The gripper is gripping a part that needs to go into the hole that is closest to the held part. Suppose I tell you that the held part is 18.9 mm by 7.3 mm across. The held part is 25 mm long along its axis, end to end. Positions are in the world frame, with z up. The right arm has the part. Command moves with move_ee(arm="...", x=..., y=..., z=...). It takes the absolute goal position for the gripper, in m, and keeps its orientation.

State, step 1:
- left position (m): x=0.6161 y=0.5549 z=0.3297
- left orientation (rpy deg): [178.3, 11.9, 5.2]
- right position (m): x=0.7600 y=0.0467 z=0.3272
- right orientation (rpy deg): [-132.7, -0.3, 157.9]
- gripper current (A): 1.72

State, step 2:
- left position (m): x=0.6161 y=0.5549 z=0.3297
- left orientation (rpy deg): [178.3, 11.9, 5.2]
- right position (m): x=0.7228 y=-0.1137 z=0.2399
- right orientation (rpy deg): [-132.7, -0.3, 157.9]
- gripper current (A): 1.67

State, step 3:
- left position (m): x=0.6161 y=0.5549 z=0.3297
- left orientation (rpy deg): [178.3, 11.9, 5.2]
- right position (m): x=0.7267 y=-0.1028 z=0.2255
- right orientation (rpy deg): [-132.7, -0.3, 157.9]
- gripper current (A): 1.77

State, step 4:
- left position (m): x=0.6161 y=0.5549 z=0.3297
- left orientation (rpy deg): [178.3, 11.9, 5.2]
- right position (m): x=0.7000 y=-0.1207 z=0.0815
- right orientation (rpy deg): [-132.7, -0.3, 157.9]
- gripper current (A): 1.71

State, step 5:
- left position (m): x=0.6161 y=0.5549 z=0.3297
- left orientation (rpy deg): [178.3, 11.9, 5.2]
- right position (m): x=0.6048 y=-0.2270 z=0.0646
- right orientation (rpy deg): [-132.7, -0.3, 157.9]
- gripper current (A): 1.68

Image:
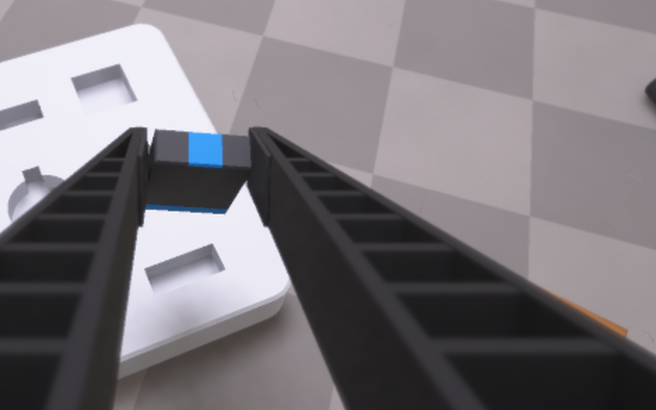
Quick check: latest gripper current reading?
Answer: 1.68 A
